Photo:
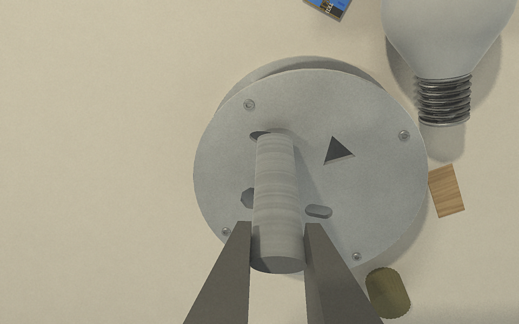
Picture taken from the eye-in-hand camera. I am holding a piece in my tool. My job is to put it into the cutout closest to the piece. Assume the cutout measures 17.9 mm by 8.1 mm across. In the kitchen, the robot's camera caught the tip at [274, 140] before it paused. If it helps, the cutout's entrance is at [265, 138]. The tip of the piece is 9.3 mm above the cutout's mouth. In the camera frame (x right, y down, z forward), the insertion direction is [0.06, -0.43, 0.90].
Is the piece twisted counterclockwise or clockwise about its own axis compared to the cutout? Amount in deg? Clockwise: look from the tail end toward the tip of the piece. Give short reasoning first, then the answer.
Across its tip, its midline runs from [257, 139] to [291, 140]
Matched to the cutout, that would run from [257, 137] to [291, 142]
So it's rolled about 9° counterclockwise
Answer: Counterclockwise, 9 degrees
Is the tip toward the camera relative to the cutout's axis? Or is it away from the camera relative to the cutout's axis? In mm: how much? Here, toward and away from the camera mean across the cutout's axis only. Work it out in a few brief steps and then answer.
Tip at [274, 140], cutout at [265, 138]
Gap along the axis ≈ 9.3 mm
Pushed straight in, it lands at [275, 133]
Its miss has a component of 6.2 px toward the camera
Scale that way ≈ 1.76 px/mm
Offset = 6.2 / 1.76 = 3.5 mm
Answer: Toward, 3.5 mm
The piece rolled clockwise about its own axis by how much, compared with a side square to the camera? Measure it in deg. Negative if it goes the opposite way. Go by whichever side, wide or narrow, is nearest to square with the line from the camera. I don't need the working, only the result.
4
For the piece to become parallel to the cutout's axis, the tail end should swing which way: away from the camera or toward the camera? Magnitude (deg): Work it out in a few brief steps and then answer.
Tip at [274, 140]
50 mm back along its center line: [276, 200]
If it were straight, that would be at [271, 189]
The difference has a component of 10.8 px away from the camera
At about 2.26 px/mm, that's 10.8 / 2.26 = 4.8 mm
Its tail end leans asin(4.8 / 50) = 6° that way, so its tip points toward the camera
Answer: Toward, 6 degrees
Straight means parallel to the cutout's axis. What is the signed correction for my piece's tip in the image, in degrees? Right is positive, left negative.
3°
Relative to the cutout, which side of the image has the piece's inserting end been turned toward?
Left
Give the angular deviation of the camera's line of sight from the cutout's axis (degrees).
22 degrees
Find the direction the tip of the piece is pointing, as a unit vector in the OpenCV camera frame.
[0.02, -0.52, 0.86]
